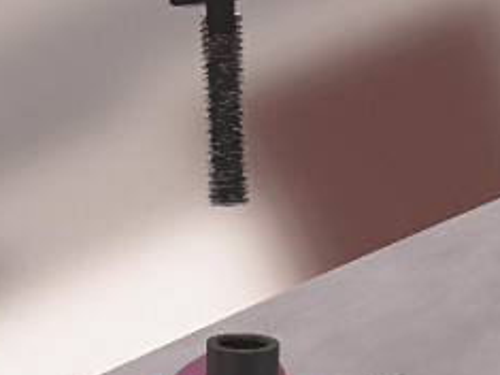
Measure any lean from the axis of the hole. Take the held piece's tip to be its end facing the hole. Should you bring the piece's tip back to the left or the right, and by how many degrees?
The left, 2.8°
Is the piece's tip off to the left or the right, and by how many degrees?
The right, 2.8°
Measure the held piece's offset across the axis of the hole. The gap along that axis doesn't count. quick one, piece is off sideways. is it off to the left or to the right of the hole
to the left
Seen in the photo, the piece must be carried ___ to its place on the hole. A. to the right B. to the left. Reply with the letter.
A
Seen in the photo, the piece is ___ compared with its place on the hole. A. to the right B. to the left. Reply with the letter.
B
